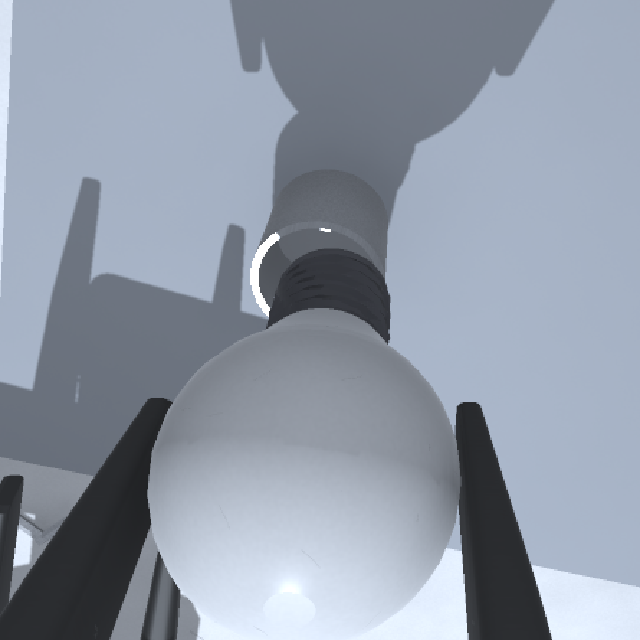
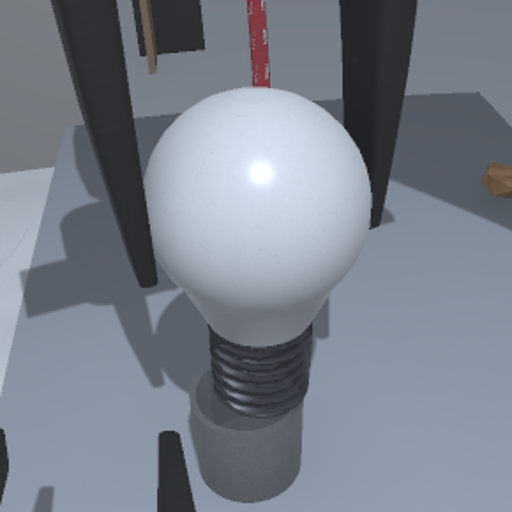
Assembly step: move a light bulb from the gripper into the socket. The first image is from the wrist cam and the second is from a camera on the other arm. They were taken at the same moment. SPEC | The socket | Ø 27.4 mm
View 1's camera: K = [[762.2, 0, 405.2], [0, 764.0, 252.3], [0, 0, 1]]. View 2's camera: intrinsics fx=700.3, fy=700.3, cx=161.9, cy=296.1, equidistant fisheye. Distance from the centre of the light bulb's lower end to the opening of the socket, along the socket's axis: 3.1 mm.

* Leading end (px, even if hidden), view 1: (333, 295)
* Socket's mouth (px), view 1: (318, 282)
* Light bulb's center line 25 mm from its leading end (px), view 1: (324, 361)
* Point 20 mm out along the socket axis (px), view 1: (308, 330)
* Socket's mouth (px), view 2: (246, 391)
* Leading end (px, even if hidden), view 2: (261, 384)
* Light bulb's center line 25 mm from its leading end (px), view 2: (260, 312)
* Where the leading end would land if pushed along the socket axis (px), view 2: (261, 392)
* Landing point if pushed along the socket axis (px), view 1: (334, 288)

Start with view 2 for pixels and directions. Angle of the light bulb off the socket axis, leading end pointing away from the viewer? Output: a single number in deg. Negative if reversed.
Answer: 0

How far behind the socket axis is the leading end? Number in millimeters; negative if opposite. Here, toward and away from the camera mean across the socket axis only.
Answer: -0.4

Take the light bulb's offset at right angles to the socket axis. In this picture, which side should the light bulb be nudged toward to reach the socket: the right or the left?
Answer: It should be nudged toward the left.

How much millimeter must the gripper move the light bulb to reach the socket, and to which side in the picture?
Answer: 4.1 mm to the left

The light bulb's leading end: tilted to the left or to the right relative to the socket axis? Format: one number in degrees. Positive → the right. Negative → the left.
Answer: -1

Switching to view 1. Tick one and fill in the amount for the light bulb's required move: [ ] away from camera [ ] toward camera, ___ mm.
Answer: Toward camera, 1.0 mm
